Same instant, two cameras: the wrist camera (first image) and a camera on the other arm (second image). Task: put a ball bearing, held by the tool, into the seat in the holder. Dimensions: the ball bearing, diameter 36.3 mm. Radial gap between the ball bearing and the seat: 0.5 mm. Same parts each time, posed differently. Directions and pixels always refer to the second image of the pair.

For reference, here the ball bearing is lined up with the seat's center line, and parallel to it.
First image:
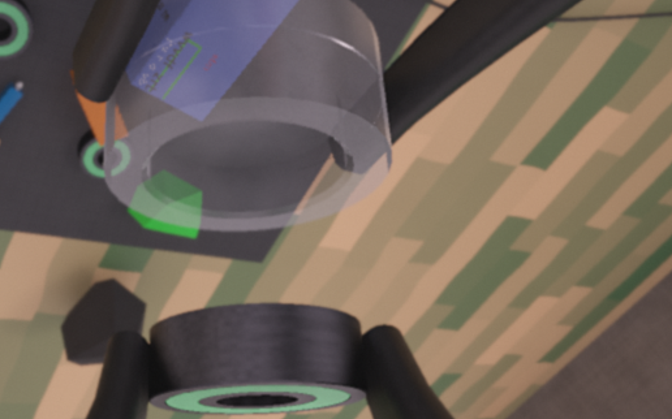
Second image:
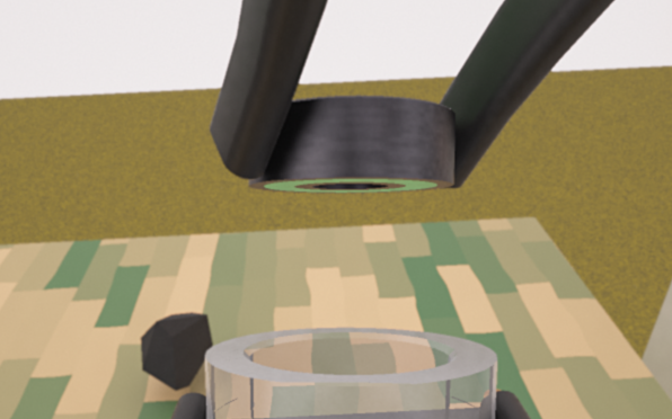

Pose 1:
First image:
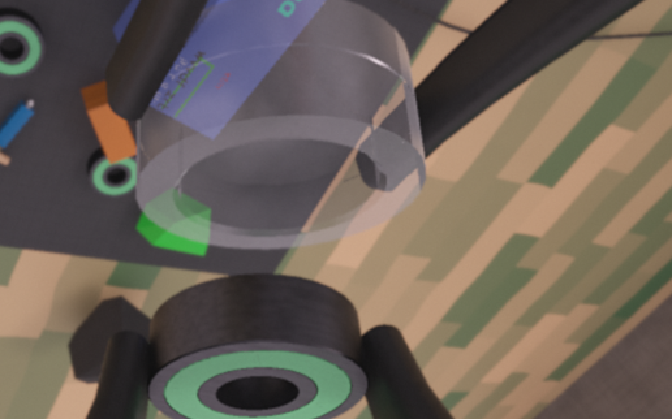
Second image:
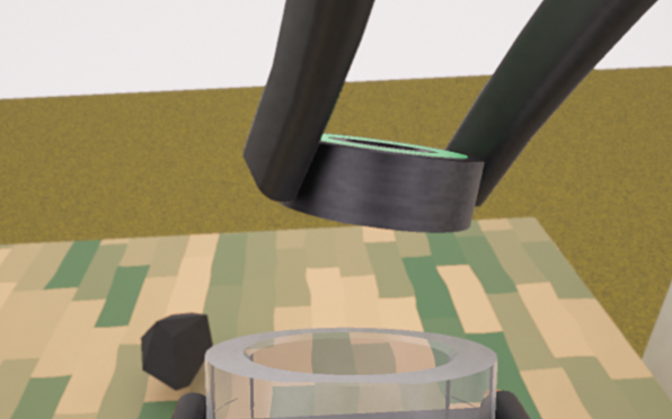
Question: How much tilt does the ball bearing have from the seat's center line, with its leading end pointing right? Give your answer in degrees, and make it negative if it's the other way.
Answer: -8
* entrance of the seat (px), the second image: (349, 349)
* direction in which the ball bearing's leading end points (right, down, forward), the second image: [-0.12, 0.93, 0.35]

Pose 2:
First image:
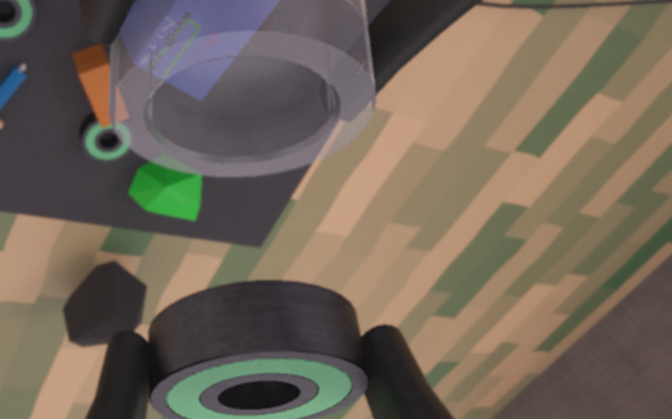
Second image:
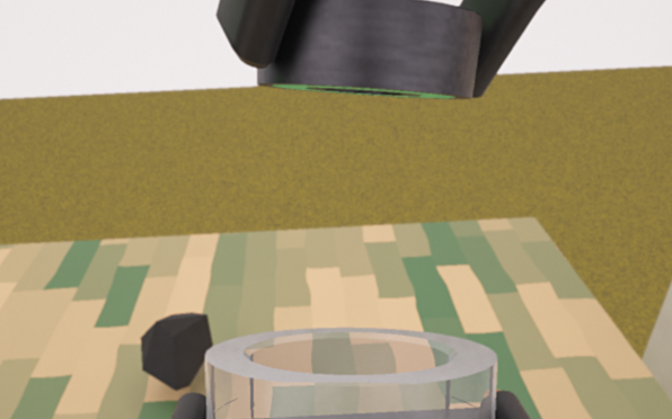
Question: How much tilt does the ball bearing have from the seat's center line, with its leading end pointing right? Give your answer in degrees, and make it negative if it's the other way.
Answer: -5
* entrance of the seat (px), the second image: (349, 349)
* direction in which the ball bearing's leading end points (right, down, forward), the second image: [-0.06, 0.94, 0.34]

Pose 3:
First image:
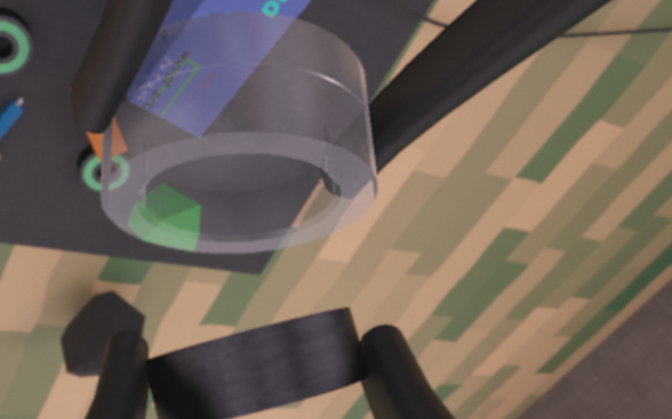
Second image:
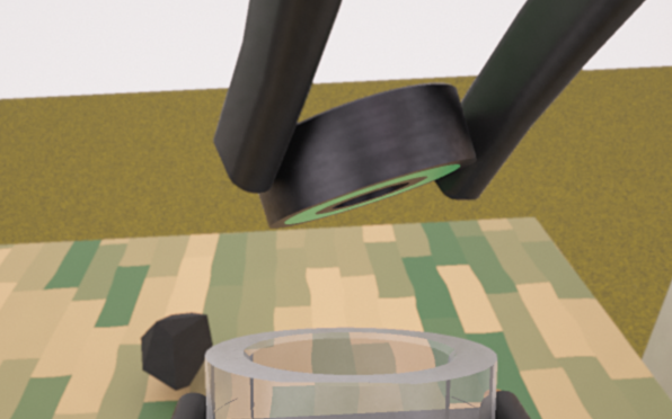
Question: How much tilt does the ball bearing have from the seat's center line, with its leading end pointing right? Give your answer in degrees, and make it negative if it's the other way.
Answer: 17
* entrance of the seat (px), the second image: (349, 349)
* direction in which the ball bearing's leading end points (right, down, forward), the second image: [0.30, 0.95, 0.09]

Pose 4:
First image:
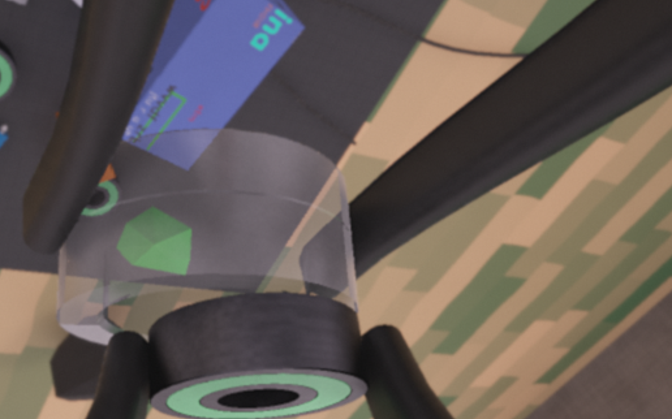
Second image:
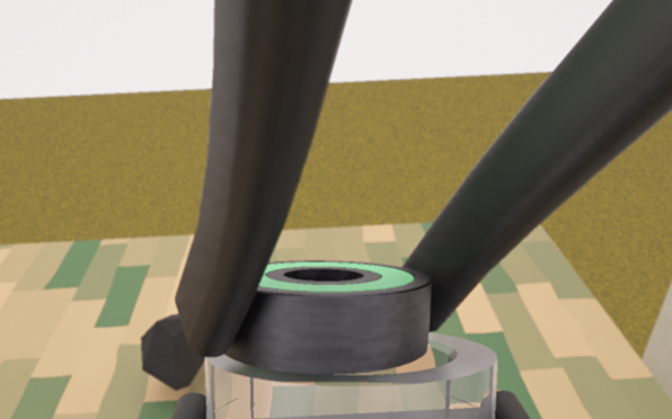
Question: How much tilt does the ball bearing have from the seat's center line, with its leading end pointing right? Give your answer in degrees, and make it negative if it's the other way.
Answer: -1
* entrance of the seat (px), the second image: (349, 349)
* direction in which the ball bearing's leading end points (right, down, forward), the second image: [-0.01, 0.97, 0.24]
